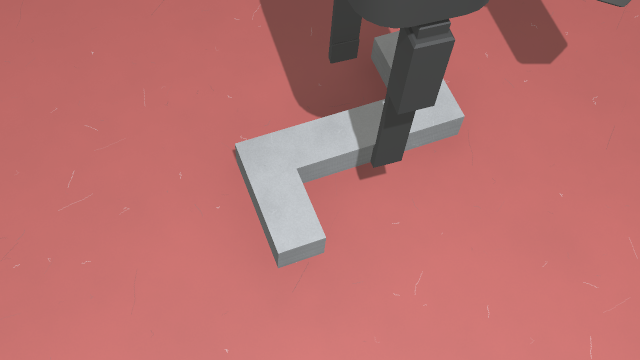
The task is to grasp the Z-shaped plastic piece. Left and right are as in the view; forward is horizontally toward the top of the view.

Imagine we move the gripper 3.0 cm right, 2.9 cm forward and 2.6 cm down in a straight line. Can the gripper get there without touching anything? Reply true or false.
false
